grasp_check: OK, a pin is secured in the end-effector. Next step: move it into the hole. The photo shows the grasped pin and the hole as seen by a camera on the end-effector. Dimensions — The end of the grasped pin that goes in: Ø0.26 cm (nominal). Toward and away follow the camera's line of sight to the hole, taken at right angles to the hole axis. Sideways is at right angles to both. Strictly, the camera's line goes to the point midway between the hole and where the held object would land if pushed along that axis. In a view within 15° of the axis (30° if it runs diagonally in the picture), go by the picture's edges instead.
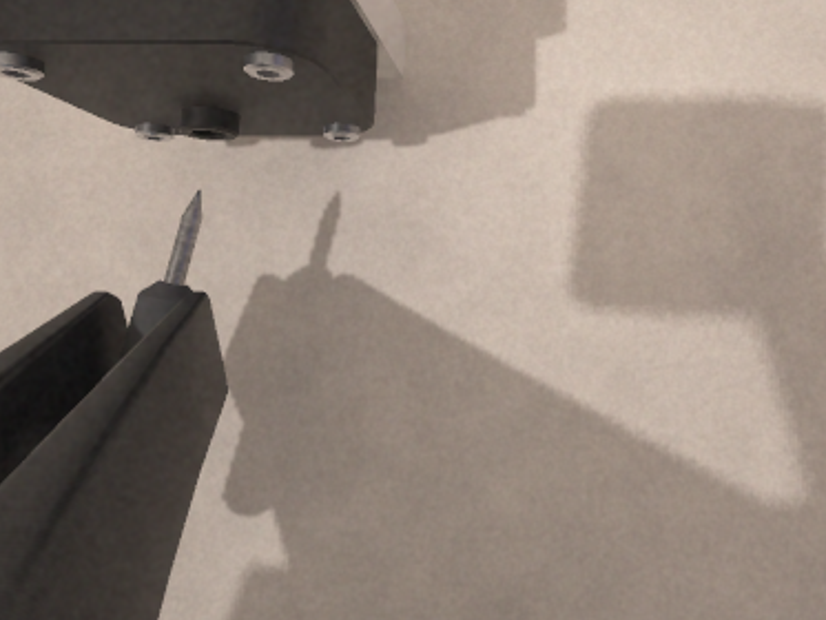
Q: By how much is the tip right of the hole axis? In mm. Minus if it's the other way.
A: 0
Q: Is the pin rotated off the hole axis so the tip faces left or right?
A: Right
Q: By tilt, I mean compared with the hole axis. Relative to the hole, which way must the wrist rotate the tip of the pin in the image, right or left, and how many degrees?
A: Left, 9 degrees
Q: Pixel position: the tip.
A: (199, 189)
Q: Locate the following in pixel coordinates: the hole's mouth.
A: (209, 135)
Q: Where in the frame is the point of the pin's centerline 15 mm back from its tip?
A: (169, 297)
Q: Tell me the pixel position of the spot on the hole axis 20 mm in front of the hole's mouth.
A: (195, 276)
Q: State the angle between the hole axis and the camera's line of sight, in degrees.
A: 77°
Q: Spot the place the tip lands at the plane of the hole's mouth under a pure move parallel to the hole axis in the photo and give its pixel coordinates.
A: (205, 132)
